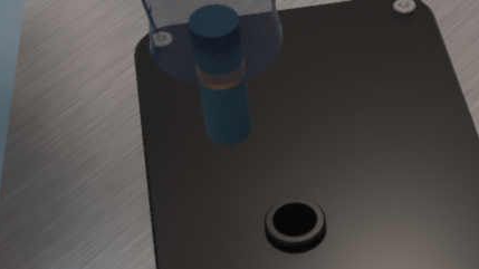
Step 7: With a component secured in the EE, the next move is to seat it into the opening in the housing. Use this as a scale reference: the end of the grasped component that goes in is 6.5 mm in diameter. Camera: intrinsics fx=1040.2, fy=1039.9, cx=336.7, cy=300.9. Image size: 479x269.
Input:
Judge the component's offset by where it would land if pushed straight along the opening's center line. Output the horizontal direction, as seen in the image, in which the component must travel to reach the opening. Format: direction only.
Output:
right
